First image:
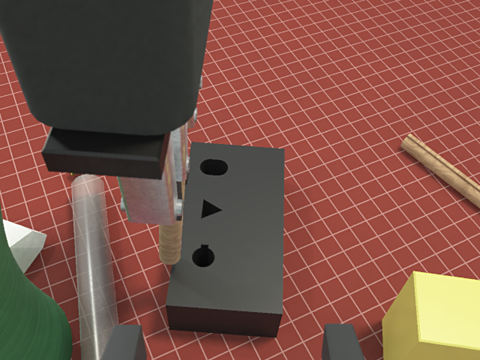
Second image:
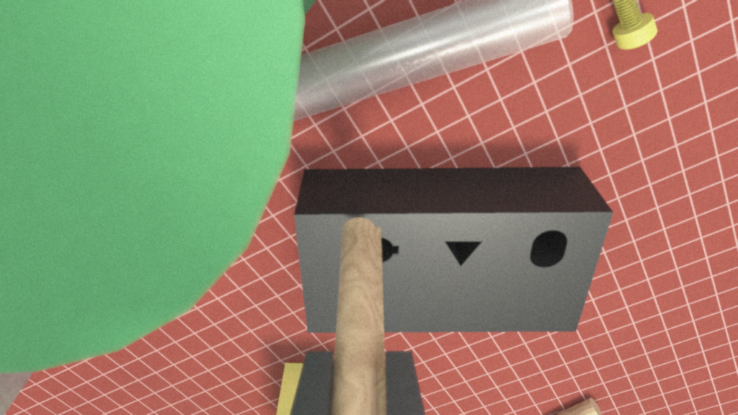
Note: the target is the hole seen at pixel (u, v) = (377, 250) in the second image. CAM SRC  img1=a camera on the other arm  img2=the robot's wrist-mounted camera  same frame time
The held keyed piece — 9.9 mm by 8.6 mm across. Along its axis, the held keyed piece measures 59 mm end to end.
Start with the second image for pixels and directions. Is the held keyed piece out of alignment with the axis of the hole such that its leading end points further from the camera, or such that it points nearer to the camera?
nearer

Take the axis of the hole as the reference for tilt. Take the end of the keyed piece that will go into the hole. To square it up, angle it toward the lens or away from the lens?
Away from the lens

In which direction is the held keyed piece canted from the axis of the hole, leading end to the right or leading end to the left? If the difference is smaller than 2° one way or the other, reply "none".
none

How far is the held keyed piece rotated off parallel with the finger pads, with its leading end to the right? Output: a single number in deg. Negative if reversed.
0

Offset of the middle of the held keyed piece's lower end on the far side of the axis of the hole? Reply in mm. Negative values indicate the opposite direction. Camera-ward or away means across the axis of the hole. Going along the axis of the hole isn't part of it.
-13

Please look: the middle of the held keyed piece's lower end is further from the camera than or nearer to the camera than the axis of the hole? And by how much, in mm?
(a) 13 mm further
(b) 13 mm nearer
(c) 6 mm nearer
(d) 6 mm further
b
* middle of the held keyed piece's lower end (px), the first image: (169, 255)
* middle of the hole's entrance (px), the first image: (203, 257)
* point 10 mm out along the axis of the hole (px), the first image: (203, 244)
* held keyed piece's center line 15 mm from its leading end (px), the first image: (170, 236)
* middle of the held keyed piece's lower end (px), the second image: (358, 230)
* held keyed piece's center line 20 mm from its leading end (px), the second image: (357, 287)
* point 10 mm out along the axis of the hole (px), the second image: (377, 273)
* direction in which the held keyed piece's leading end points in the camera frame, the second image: [0.00, -0.61, 0.79]
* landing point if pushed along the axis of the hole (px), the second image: (359, 213)
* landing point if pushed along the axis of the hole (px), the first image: (171, 264)

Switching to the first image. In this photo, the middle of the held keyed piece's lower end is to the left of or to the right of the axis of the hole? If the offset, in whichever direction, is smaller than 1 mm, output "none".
left
